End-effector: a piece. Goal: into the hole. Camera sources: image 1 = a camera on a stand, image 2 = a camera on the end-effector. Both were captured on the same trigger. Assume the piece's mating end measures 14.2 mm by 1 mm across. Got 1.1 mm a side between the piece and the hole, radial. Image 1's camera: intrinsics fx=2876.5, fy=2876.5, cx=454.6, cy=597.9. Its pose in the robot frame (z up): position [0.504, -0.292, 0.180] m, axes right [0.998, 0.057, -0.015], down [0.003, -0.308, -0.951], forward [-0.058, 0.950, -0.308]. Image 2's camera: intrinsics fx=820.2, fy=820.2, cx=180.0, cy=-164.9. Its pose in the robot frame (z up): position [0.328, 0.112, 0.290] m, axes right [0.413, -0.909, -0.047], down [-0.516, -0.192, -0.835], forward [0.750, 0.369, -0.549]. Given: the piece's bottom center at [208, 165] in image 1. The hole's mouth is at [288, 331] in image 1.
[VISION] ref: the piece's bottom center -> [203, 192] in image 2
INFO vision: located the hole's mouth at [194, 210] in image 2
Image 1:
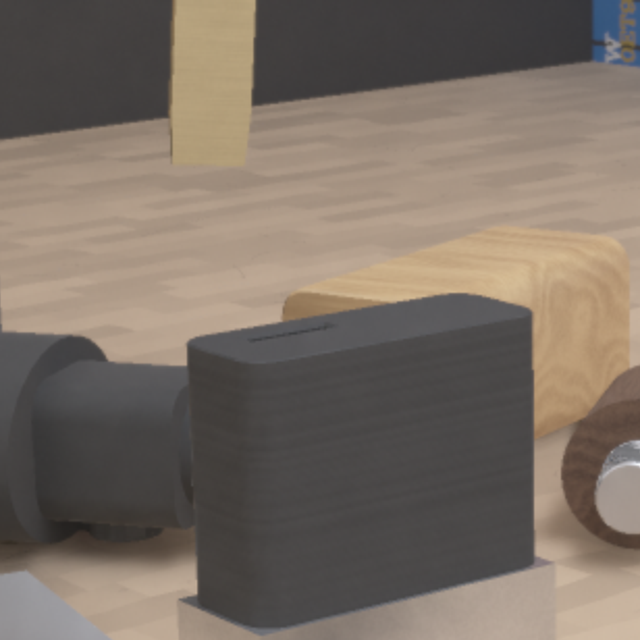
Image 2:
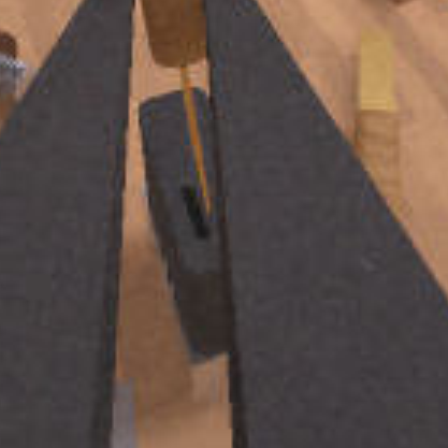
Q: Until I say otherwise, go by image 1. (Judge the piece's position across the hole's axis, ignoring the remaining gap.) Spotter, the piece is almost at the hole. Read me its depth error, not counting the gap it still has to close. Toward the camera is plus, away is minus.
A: +7.0 mm

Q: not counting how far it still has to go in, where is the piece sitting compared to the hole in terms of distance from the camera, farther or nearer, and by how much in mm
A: nearer, 7.0 mm

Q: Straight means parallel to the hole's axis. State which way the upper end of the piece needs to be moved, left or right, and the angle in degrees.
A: Left, 4 degrees

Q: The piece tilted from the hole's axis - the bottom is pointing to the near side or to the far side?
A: near side

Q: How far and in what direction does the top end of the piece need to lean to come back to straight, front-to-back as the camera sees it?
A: 6° toward the camera

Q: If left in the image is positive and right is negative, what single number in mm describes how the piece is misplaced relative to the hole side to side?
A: +12.1 mm

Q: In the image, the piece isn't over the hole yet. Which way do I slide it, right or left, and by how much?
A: Right, 12.1 mm
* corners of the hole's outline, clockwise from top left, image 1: [241, 337], [323, 322], [335, 326], [253, 340]
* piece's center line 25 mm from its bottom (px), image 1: [214, 6]
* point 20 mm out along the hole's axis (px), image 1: [284, 211]
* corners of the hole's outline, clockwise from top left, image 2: [180, 187], [191, 183], [209, 235], [197, 239]
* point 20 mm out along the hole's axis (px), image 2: [191, 167]
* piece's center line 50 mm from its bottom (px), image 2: [178, 37]
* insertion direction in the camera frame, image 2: [0.05, 0.83, 0.55]
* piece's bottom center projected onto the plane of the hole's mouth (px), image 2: [207, 257]
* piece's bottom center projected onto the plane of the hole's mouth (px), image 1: [215, 343]
